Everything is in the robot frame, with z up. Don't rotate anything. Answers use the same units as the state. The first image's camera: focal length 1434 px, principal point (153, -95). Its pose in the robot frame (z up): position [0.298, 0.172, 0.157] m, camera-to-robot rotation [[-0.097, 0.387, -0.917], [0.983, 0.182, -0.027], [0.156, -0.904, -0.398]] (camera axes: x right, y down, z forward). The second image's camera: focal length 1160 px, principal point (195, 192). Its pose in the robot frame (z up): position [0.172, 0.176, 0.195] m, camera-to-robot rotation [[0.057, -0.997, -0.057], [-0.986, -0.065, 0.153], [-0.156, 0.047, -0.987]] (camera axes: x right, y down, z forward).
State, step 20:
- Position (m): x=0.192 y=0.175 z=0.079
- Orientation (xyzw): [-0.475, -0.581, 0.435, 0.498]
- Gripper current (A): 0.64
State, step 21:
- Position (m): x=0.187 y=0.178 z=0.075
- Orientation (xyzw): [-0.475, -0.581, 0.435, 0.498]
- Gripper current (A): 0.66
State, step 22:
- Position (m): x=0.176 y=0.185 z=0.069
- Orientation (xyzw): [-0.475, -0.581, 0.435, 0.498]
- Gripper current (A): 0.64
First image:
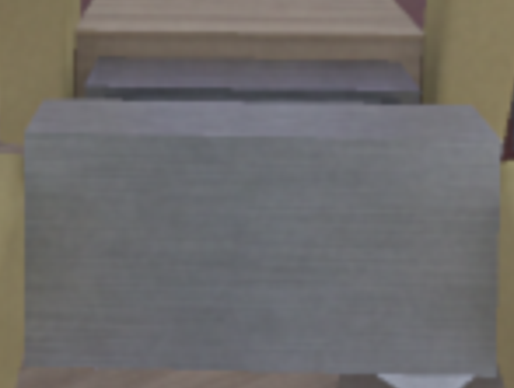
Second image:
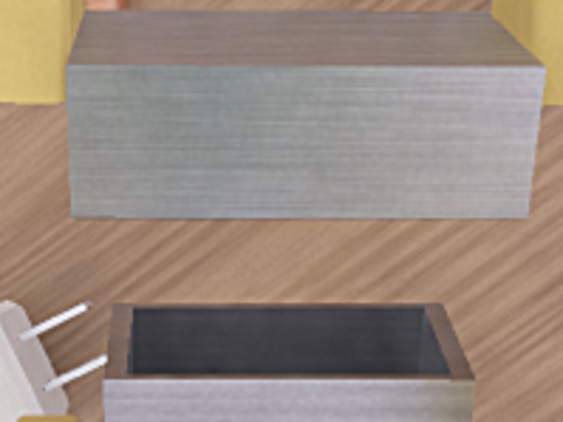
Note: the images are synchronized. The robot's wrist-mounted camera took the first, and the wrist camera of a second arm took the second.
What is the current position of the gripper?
x=0.176 y=0.185 z=0.069
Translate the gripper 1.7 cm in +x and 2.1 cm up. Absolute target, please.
x=0.193 y=0.185 z=0.090
